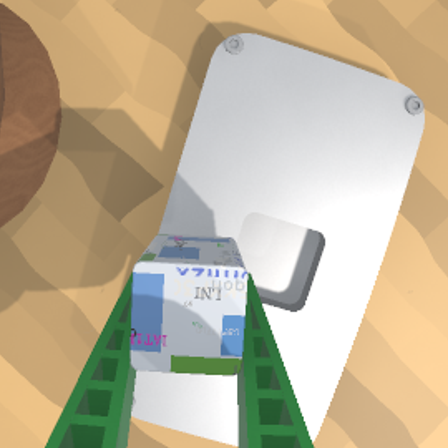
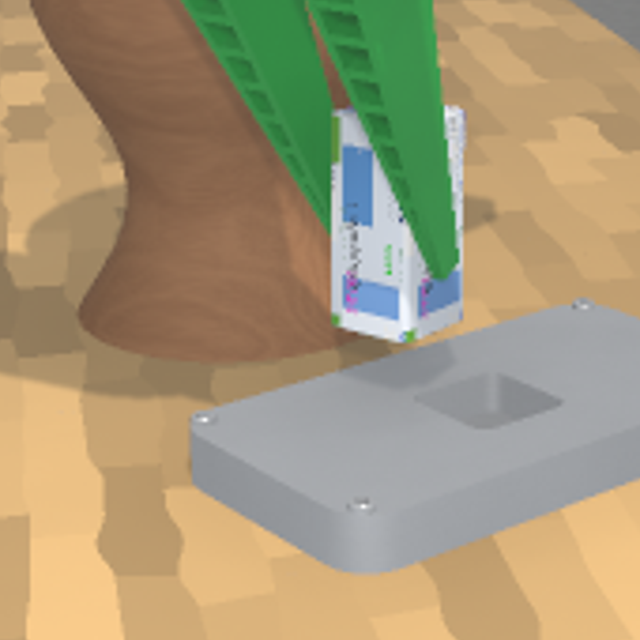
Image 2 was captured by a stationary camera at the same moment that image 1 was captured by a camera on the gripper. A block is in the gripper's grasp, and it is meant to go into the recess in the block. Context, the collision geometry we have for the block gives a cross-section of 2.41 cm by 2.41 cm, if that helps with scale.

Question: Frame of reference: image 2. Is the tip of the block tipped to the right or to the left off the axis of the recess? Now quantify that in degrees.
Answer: 0.6° left
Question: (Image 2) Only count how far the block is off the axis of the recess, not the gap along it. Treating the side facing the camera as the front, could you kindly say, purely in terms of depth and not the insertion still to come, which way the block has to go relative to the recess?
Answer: Toward the front
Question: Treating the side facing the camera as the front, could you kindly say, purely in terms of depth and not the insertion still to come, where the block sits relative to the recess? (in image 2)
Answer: Behind it
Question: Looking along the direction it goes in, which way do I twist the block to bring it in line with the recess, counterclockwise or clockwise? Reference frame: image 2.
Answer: Twist it 14.0° clockwise.
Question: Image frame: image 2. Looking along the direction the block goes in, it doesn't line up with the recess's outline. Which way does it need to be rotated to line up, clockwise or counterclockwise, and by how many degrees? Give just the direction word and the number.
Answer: clockwise 14.0
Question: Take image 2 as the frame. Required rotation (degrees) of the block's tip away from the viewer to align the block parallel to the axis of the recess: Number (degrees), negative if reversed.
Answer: 1.6
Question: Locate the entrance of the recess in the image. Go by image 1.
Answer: (275, 263)
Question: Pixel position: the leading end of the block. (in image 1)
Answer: (193, 275)
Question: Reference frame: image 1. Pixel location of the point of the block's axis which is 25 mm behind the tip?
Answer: (191, 293)
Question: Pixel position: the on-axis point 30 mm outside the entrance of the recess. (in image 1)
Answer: (287, 283)
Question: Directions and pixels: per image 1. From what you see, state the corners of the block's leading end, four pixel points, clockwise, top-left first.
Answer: (154, 233), (236, 237), (231, 317), (151, 313)
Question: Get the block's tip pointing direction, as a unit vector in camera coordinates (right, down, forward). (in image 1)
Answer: [0.02, -0.10, 0.99]
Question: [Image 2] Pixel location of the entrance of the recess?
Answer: (488, 400)
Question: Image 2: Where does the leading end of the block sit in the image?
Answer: (397, 322)
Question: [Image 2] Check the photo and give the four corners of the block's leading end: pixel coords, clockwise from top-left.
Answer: (327, 324), (388, 300), (465, 319), (406, 344)
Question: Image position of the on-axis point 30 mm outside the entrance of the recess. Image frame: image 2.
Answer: (488, 280)
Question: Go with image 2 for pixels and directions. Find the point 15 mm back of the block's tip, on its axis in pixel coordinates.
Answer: (397, 262)
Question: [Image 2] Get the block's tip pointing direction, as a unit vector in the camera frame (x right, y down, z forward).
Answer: [0.00, 0.99, 0.16]
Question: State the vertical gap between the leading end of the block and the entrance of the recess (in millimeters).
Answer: 15
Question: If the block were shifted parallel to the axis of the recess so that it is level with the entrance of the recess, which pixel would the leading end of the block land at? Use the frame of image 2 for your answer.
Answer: (397, 379)
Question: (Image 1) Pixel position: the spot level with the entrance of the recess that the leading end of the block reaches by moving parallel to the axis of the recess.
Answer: (194, 266)
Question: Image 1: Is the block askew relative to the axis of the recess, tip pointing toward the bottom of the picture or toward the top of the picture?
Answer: Down
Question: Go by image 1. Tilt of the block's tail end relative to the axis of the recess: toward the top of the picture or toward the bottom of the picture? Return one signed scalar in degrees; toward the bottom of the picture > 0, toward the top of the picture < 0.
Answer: -1.7
